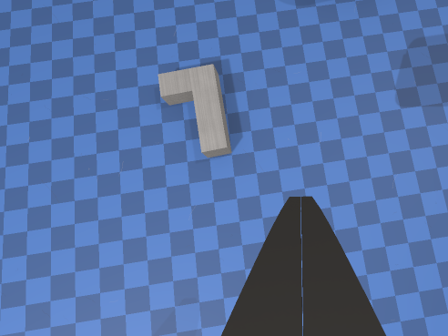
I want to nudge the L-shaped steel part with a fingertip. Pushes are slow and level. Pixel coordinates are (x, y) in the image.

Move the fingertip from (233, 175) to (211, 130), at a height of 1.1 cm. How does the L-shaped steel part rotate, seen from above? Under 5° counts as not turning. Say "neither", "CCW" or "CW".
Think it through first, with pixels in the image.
In the image, it goes mostly up.
The center of mass is at (202, 104).
The push's line passes through the center of mass.
Pushing up, through the center of mass, slides it with almost no turn.
Answer: neither
